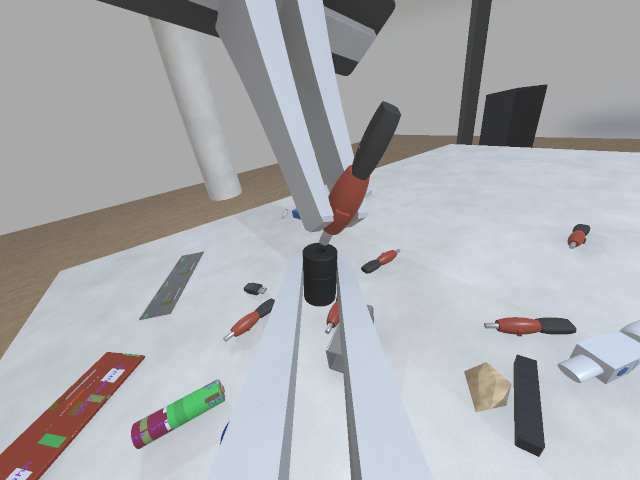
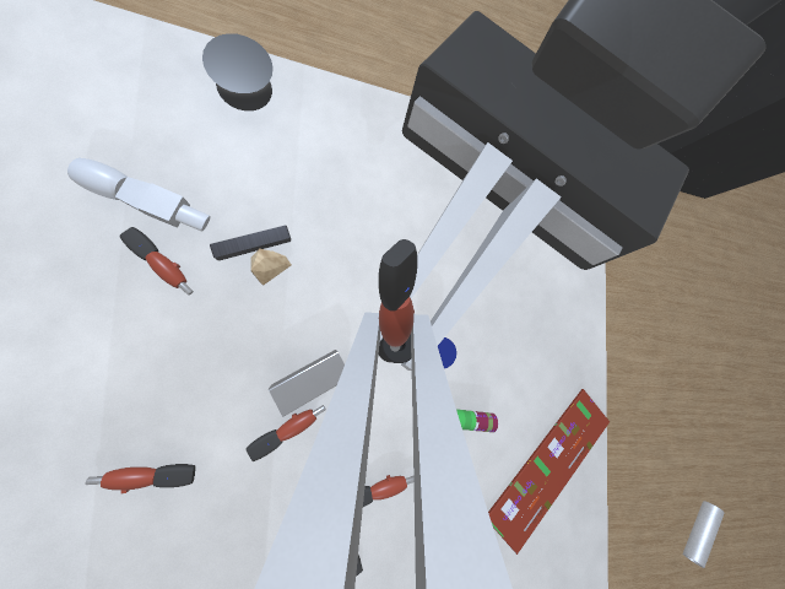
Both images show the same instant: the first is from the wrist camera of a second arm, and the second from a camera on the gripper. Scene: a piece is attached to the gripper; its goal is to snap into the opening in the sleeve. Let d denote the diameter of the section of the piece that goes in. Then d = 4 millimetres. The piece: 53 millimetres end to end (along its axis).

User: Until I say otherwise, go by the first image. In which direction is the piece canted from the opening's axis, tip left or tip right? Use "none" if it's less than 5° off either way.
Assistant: left
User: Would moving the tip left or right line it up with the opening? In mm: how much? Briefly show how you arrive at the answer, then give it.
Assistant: Tip at [323, 241], opening at [320, 250]
Gap along the axis ≈ 2.9 mm
Pushed straight in, it lands at [323, 248]
Its miss has a component of 3.5 px right
Scale that way ≈ 2.45 px/mm
Offset = 3.5 / 2.45 = 1.4 mm
Answer: 1.4 mm left
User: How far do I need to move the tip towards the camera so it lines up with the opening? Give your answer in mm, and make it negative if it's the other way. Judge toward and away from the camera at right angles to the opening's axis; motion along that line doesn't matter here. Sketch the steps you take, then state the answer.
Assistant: Tip at [323, 241], opening at [320, 250]
Gap along the axis ≈ 2.9 mm
Pushed straight in, it lands at [323, 248]
Its miss has a component of 2.6 px farther from the camera
Scale that way ≈ 1.25 px/mm
Offset = 2.6 / 1.25 = 2.1 mm
Answer: +2.1
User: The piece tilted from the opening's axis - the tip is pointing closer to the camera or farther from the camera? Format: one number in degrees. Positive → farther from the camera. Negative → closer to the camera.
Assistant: +15
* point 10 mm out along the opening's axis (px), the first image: [320, 228]
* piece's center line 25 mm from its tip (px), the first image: [348, 192]
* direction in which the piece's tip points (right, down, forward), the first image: [-0.33, 0.68, 0.65]
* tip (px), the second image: [395, 346]
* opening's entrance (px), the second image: [400, 345]
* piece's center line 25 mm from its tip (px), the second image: [396, 312]
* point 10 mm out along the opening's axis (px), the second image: [404, 343]
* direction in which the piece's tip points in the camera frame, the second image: [-0.01, 0.58, 0.82]
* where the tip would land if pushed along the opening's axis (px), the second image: [394, 347]
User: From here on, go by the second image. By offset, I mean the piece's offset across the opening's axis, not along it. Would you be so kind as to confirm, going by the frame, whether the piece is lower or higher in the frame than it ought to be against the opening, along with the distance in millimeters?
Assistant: Lower, 0.8 mm
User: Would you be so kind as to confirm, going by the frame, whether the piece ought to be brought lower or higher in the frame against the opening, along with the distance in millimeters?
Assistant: Higher, 0.8 mm
